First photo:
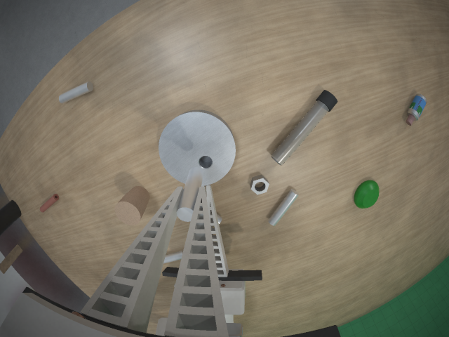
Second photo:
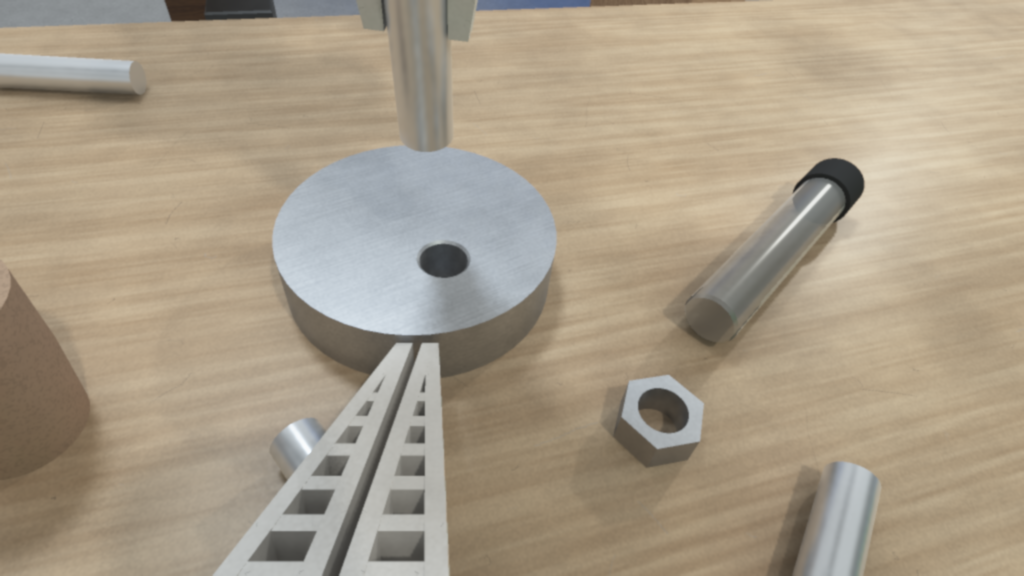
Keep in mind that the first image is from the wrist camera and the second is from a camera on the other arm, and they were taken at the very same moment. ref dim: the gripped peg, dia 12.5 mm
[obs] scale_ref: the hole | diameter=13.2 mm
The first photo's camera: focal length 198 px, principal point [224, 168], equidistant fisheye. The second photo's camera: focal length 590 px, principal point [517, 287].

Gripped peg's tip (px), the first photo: [196, 173]
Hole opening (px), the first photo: [205, 162]
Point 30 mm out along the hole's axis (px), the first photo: [202, 174]
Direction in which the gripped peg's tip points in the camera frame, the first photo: [0.01, -0.49, 0.87]
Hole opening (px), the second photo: [443, 258]
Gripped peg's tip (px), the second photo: [426, 134]
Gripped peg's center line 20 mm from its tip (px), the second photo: [421, 56]
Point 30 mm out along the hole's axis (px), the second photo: [443, 168]
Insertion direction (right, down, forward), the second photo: [-0.09, 0.67, 0.74]
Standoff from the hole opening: 36 mm
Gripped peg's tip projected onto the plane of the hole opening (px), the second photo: [429, 246]
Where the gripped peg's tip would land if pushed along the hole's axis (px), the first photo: [201, 158]
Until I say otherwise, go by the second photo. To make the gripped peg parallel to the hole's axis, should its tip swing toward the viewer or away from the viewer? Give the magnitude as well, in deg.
6° toward
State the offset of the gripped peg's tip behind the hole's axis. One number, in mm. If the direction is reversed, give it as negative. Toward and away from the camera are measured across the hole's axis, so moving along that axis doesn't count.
5
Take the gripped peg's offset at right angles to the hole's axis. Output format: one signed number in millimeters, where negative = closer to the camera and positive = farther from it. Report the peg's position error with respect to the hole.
5
